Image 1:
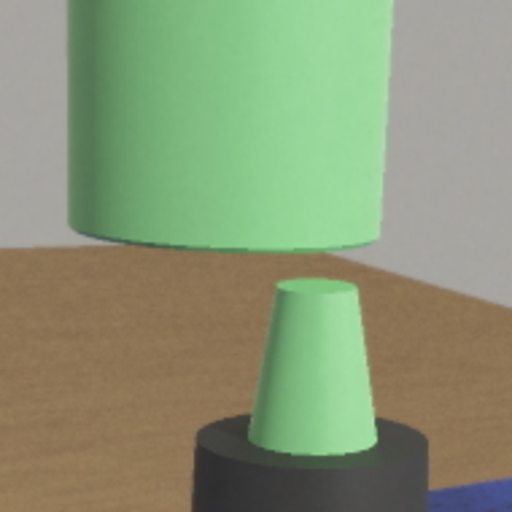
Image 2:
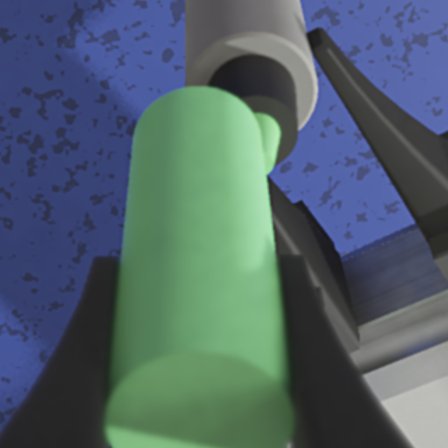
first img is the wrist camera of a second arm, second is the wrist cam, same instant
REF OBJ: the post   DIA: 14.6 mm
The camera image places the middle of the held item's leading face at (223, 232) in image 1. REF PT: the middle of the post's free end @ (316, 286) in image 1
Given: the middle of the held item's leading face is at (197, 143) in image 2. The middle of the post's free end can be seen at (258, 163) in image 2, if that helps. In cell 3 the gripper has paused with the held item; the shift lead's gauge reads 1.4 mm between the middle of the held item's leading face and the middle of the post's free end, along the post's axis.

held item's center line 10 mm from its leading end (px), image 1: (228, 49)
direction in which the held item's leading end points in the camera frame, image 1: [-0.04, 0.93, 0.37]
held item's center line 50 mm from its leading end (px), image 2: (199, 380)
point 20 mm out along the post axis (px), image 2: (266, 245)
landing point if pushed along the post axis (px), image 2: (197, 138)
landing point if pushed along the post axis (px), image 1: (223, 258)

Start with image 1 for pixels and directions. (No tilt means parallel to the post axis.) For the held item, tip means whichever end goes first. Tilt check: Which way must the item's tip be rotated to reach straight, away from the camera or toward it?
The tip must be rotated 2° away from the camera.

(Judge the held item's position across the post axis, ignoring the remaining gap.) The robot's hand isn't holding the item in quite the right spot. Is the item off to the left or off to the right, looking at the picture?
It's off to the left.

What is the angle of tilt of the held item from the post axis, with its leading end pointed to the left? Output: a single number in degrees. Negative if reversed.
1

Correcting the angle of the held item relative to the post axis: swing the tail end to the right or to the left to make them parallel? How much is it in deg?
left, 1 deg

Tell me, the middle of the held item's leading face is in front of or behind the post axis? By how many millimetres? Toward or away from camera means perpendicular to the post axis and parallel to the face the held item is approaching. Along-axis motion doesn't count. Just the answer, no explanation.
behind, 8.3 mm

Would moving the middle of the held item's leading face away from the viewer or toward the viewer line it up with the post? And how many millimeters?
toward, 8.3 mm
